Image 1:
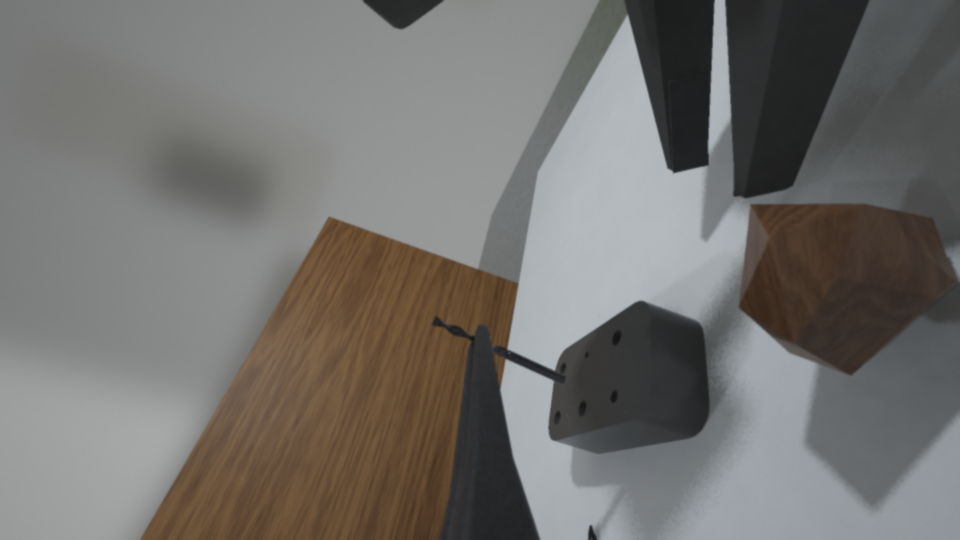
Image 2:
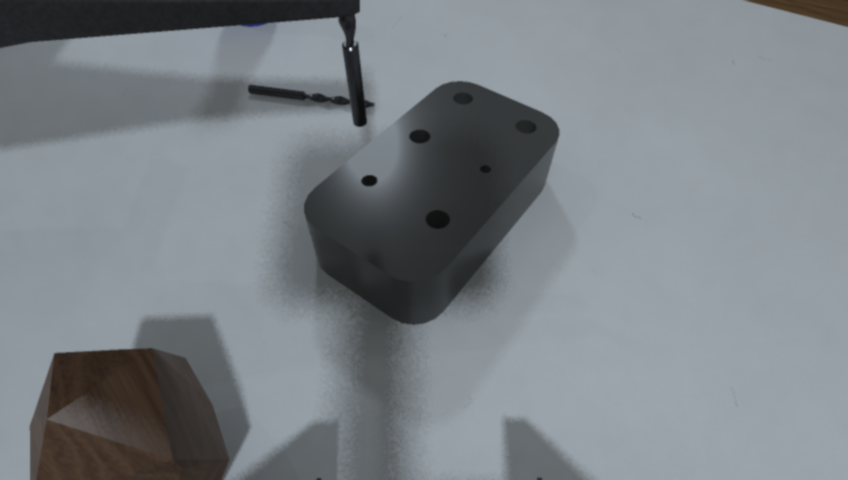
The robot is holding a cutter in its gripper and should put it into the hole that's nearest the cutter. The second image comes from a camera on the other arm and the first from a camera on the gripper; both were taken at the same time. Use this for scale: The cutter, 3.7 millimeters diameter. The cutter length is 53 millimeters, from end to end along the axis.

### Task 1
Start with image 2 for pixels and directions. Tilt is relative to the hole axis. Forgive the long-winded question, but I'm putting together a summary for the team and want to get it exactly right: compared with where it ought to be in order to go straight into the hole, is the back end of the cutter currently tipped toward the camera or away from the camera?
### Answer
Toward

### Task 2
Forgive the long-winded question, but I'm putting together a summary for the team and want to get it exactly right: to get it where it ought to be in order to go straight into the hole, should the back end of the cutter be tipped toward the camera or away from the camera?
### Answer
Away

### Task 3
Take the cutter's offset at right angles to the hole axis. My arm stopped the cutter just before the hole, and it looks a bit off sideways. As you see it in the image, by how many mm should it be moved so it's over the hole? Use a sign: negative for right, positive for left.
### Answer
-0.7 mm

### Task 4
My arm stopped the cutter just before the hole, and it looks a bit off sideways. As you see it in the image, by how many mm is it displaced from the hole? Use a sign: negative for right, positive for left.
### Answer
+0.7 mm
